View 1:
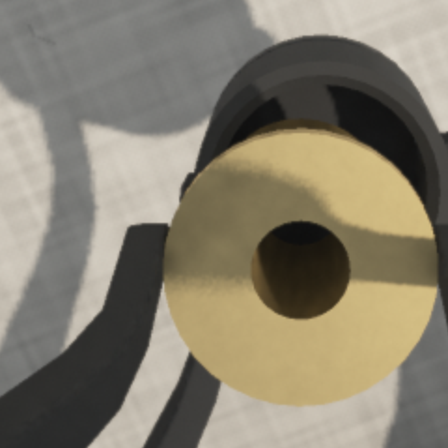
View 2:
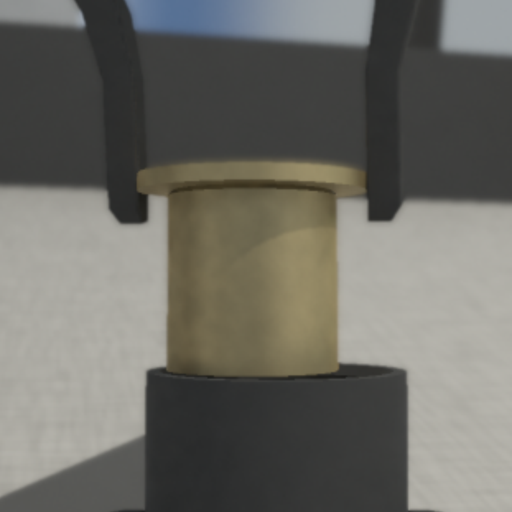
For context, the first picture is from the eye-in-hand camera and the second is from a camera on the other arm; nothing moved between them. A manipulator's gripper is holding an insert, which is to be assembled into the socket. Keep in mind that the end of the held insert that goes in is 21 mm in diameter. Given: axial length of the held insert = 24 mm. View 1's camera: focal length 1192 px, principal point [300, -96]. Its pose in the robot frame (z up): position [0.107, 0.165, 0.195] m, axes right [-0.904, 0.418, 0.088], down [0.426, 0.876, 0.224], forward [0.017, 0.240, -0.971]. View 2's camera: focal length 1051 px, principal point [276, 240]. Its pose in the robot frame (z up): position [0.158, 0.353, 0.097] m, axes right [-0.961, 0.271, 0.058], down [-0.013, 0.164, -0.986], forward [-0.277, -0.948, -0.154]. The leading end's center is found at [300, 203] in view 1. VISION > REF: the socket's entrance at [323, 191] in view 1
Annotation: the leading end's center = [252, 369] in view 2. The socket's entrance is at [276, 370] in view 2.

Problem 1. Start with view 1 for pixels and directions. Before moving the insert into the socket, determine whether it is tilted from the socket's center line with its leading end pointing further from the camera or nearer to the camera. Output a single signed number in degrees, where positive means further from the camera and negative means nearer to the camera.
0
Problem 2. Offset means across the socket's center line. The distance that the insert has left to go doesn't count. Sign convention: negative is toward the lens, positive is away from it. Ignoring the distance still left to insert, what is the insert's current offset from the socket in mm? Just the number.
1.4
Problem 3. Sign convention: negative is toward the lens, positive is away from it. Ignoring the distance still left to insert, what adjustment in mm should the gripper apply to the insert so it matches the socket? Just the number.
-1.4
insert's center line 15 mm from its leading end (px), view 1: [300, 242]
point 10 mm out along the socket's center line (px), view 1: [324, 215]
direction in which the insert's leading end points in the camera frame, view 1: [0.00, -0.04, 1.00]
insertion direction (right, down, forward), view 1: [0.00, -0.04, 1.00]
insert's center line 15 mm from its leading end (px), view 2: [252, 247]
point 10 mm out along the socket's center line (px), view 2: [276, 288]
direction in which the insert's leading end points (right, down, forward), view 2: [0.00, 1.00, -0.05]
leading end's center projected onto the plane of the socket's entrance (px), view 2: [252, 370]
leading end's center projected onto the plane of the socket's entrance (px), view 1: [300, 203]
